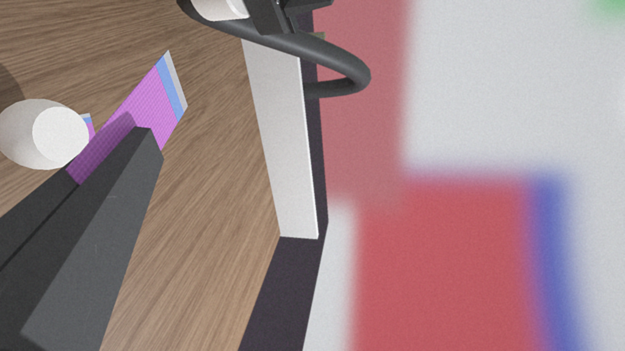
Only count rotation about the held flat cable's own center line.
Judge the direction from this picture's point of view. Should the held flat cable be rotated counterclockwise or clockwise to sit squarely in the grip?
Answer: clockwise
